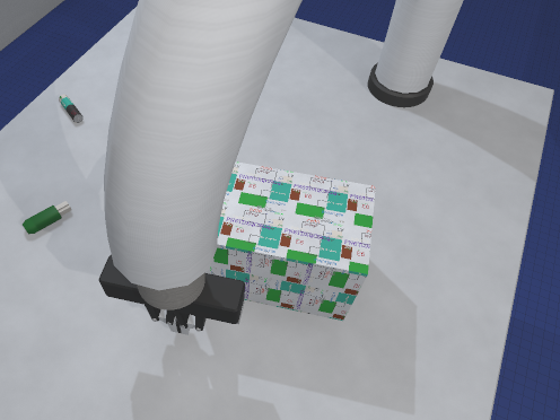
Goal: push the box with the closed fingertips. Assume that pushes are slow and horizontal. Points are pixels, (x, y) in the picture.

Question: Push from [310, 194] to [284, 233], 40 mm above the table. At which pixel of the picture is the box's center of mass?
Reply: [278, 240]

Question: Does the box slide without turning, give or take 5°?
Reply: Yes.
